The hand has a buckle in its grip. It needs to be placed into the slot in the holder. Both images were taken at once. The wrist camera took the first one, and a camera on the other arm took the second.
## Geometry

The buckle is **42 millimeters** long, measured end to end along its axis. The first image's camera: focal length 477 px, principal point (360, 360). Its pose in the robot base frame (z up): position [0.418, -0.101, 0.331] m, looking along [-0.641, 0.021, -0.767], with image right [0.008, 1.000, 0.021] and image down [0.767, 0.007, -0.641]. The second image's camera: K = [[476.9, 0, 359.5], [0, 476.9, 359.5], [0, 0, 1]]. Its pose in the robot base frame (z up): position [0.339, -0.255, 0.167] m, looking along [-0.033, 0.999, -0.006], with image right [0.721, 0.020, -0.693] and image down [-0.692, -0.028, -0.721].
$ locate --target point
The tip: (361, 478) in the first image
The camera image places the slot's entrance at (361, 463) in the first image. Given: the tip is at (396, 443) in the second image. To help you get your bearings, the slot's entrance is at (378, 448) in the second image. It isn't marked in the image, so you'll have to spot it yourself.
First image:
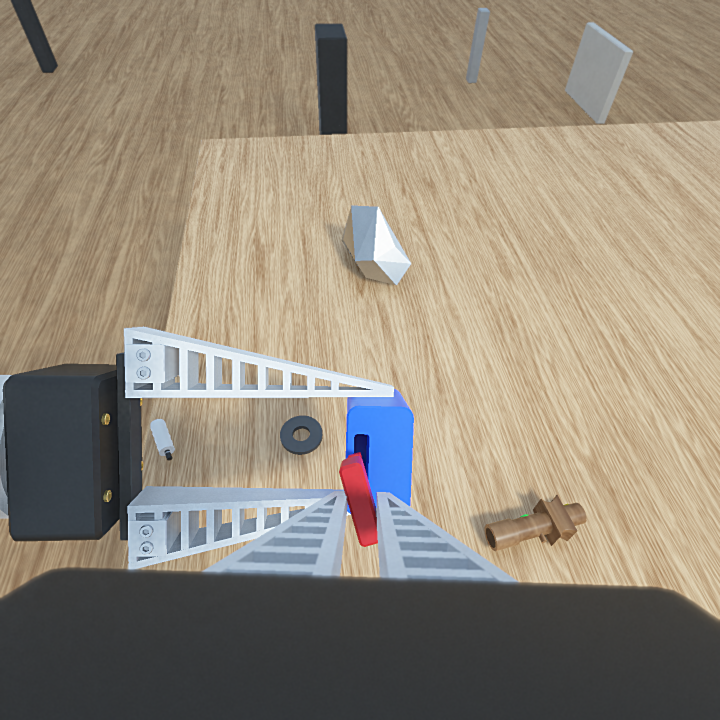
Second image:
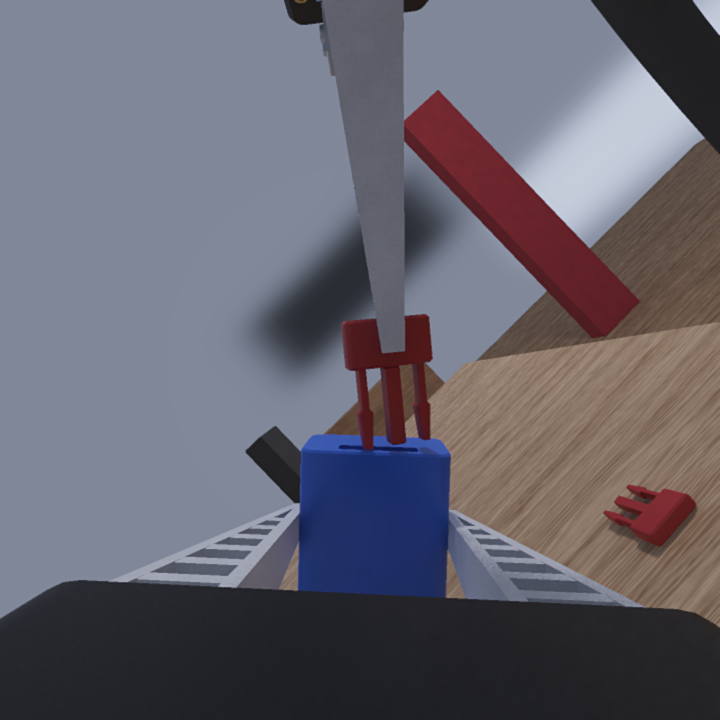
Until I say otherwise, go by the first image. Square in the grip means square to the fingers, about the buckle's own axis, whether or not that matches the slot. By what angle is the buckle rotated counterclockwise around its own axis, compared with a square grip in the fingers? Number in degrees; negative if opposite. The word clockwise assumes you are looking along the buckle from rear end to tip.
+18

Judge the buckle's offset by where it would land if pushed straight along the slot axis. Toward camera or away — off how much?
6.1 mm away from the camera.

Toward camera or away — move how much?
6.1 mm toward the camera.

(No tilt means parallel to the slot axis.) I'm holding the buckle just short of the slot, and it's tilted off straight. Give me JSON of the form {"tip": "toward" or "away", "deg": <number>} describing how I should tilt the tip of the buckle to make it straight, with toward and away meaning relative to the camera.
{"tip": "toward", "deg": 7}

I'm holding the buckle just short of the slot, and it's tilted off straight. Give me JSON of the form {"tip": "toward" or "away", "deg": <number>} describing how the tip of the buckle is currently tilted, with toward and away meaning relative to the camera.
{"tip": "away", "deg": 7}

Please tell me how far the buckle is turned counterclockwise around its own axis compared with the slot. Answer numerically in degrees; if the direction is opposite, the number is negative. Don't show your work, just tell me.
+18

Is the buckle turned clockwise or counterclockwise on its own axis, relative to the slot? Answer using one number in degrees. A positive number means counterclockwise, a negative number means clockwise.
+18
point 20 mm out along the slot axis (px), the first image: (362, 479)
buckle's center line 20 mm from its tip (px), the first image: (361, 489)
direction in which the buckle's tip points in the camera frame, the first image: [0.01, 0.03, 1.00]
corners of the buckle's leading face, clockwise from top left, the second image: (362, 446), (424, 436), (431, 439), (366, 450)
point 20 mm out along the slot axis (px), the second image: (380, 389)
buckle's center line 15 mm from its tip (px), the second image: (392, 399)
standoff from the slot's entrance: 2.0 mm
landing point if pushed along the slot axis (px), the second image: (396, 448)
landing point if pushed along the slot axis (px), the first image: (361, 477)

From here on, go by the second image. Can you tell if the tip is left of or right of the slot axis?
right

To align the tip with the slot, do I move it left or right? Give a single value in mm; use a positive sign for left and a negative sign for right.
+6.1
